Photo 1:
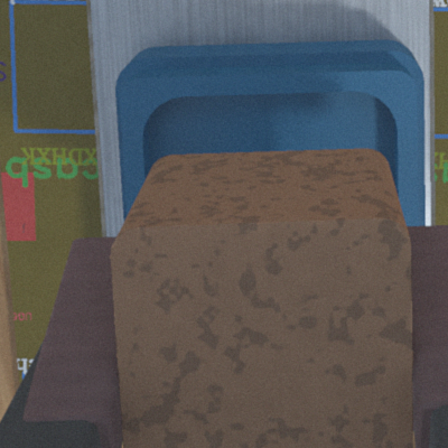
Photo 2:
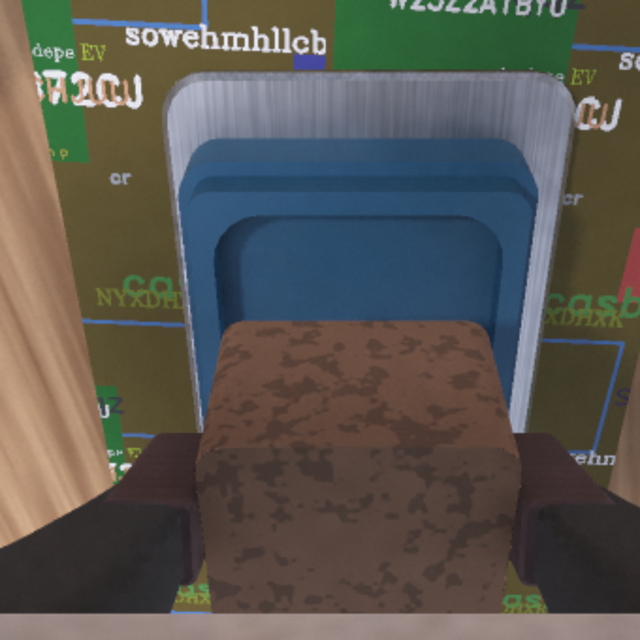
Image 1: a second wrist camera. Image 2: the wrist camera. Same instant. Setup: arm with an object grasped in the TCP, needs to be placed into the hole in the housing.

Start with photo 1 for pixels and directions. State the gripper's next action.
It's lined up and straight, so guide it straight in.
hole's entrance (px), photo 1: (273, 216)
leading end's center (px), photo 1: (273, 265)
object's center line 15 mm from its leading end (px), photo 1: (269, 314)
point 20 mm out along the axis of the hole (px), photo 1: (268, 266)
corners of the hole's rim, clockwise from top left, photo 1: (140, 97), (397, 90), (400, 328), (154, 337)
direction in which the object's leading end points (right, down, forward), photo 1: [-0.04, -0.17, 0.99]
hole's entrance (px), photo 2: (357, 347)
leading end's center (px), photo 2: (354, 432)
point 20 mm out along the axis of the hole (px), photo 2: (359, 420)
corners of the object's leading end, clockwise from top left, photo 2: (219, 320), (491, 320), (468, 527), (237, 527)
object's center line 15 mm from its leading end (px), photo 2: (355, 502)
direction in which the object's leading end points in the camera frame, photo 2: [0.00, -0.62, 0.79]
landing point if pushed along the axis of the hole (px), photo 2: (352, 352)
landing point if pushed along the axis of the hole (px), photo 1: (277, 210)
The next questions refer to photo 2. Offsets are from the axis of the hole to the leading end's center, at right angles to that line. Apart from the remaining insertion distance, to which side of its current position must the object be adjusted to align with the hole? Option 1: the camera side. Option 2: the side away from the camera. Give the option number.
1
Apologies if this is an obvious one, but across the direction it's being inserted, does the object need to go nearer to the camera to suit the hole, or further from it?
nearer
